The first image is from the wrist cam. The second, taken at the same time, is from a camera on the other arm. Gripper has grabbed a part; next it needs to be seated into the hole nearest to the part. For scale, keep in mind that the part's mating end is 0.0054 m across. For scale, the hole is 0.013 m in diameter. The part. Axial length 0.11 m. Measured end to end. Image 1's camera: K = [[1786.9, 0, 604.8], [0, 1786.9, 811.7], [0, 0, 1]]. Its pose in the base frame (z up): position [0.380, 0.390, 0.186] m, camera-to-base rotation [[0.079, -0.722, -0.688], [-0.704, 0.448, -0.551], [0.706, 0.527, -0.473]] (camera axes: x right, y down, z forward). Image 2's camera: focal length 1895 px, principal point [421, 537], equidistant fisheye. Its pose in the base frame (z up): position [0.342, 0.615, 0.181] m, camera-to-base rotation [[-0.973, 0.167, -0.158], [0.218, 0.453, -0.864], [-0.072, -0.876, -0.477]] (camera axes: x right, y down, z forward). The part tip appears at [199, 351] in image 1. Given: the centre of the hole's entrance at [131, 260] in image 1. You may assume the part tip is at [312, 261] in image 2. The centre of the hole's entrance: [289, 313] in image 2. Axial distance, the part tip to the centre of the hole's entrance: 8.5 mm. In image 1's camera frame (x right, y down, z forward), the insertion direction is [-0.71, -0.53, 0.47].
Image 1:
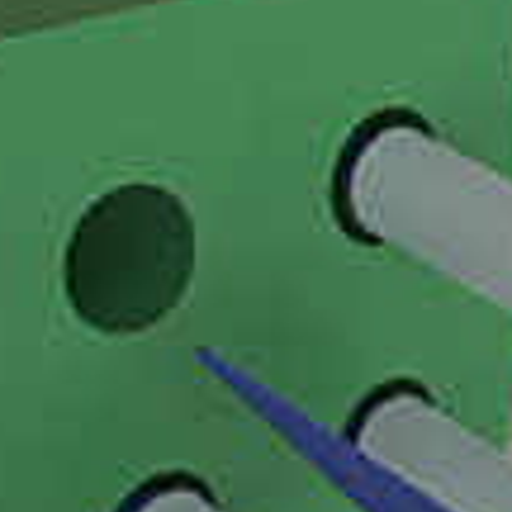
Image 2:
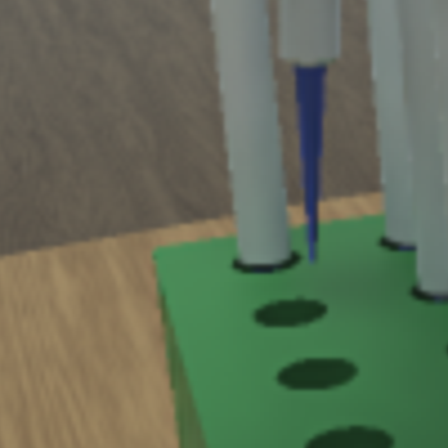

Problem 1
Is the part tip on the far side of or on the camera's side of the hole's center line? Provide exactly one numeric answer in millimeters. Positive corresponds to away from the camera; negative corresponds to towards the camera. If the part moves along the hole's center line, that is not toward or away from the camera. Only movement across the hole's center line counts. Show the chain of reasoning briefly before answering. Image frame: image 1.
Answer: Image 1: tip at [199, 351], hole at [131, 260]
Image 2: tip at [312, 261], hole at [289, 313]
Let g be the gap along the axis, d the offset away from image 1's camera, and s the offset downward in image 1
s ≈ 3.2 mm
In image 1 it looks 8.3 mm out along the axis: 0.65 g + 0.76 d - 0.01 s = 8.3
In image 2 it looks 8.2 mm out along the axis: 0.93 g + 0.29 d - 0.23 s = 8.2
Solving: g = 8.4 mm, d = 3.7 mm
=> 3.7

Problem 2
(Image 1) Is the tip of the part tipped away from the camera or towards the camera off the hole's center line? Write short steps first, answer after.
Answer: If it were straight, the part would be seen about 43° from end-on
It's seen about 47° from end-on
Its tail end leans 47 - 43 = 4° away from the camera, so its tip points towards the camera
=> Towards

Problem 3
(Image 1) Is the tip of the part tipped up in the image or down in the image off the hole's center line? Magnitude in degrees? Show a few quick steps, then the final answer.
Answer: Tip at [199, 351]
20 mm back along its center line: [352, 472]
If it were straight, that would be at [352, 455]
The difference has a component of 14.6 px down in the image
At about 12.76 px/mm, that's 14.6 / 12.76 = 1.1 mm
Its tail end leans asin(1.1 / 20) = 3° that way, so its tip points up in the image
=> 3° up

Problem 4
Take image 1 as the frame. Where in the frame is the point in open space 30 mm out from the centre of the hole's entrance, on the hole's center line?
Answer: [360, 411]

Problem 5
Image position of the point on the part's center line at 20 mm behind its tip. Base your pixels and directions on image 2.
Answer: [311, 148]

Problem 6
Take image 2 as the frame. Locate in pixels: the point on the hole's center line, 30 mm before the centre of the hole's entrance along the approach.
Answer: [271, 145]

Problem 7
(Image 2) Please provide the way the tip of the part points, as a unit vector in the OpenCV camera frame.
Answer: [-0.01, 0.89, 0.46]

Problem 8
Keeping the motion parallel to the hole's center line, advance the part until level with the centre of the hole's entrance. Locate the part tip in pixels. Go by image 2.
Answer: [317, 307]

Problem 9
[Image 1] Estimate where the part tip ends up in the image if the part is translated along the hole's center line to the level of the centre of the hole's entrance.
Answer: [140, 311]
